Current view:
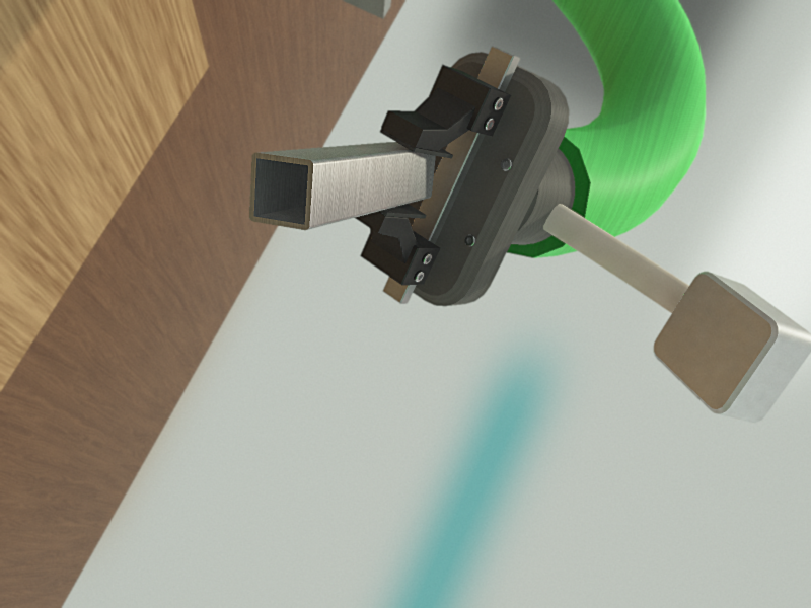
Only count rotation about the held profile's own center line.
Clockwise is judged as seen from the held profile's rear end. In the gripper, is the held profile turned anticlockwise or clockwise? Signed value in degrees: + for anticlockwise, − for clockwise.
-19
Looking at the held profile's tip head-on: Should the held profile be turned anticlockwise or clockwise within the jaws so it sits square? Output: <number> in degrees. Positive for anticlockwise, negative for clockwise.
-19
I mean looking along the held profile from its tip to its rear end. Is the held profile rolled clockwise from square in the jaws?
No
